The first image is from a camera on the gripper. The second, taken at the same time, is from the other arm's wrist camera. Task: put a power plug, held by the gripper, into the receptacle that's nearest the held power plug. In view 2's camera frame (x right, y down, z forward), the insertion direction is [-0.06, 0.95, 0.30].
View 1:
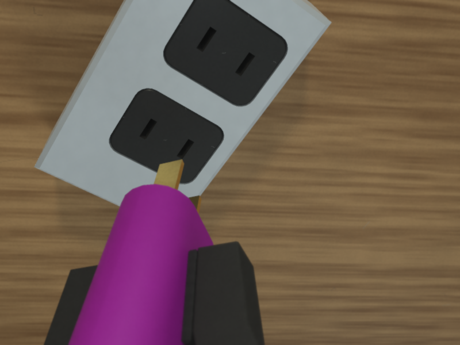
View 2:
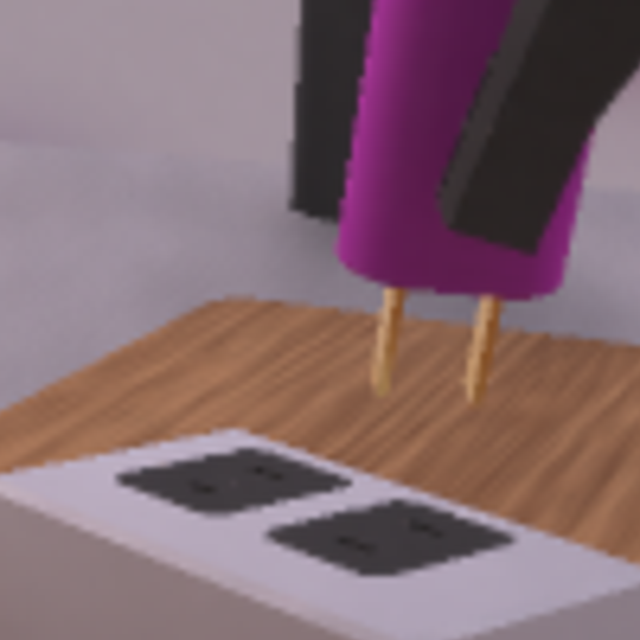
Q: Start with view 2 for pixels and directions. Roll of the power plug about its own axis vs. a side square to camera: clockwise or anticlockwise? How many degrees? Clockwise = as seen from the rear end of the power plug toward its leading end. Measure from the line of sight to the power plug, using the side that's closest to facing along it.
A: Hard to tell from this view: probably between 2.0 degrees clockwise and 26.0 degrees anticlockwise. I'd look again from closer, or from another side.
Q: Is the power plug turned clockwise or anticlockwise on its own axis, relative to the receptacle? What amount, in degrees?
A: 37.1 degrees clockwise
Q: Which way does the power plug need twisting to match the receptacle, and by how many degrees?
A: Counterclockwise, 37.1°
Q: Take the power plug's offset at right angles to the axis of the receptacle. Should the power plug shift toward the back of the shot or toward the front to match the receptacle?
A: Toward the front
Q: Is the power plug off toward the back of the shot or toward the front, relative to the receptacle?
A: Toward the back
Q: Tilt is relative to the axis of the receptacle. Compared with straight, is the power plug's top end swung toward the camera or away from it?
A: The top end is swung toward the camera.
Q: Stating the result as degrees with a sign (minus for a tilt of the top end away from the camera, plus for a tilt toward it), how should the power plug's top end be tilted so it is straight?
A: -10.7°
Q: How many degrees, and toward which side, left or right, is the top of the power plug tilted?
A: 5.8 degrees, right
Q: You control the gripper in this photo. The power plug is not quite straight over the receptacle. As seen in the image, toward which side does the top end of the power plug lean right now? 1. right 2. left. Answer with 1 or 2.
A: 1
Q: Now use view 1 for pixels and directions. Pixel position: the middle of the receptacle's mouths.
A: [167, 139]
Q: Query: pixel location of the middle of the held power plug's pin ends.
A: [181, 181]
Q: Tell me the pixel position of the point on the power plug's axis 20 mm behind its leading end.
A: [168, 236]
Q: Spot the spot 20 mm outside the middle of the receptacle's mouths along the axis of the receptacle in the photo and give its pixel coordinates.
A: [165, 174]
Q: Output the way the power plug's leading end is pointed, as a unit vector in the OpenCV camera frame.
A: [0.08, -0.63, 0.78]
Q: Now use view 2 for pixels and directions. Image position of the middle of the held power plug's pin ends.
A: [425, 392]
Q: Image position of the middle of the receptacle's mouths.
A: [390, 536]
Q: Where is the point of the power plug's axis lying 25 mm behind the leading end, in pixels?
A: [458, 216]
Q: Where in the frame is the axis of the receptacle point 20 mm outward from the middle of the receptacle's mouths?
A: [400, 390]
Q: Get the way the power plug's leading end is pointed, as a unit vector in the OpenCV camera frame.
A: [-0.15, 0.87, 0.47]
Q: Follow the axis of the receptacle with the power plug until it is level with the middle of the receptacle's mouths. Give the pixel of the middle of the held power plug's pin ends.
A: [416, 530]
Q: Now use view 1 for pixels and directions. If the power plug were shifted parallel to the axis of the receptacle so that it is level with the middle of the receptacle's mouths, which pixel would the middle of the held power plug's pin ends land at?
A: [180, 147]
